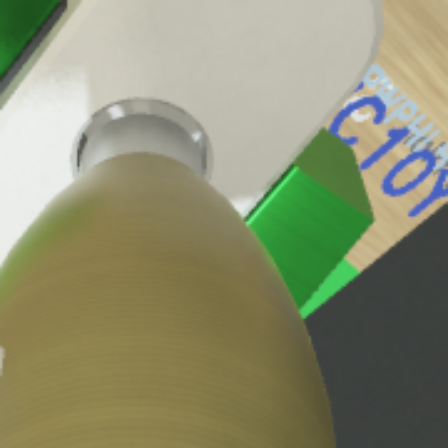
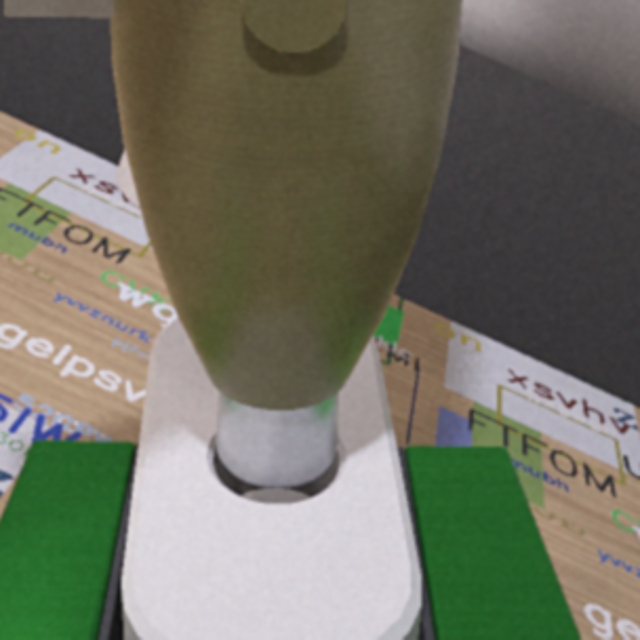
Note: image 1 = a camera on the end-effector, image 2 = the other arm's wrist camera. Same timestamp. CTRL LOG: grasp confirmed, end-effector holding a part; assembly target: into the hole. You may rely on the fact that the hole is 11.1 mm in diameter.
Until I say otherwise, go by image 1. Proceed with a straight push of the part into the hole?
Yes. It's lined up and straight, so push it straight in.
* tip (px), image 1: [141, 166]
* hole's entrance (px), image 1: [142, 162]
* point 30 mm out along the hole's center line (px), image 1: [138, 374]
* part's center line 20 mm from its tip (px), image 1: [139, 298]
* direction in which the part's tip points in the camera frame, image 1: [-0.02, -0.55, 0.84]
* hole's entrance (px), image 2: [276, 454]
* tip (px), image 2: [276, 447]
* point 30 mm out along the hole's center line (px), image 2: [283, 139]
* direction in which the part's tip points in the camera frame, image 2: [-0.02, 0.93, 0.37]
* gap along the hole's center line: 0.7 mm
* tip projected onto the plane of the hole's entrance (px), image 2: [276, 454]
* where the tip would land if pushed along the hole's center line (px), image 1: [142, 162]
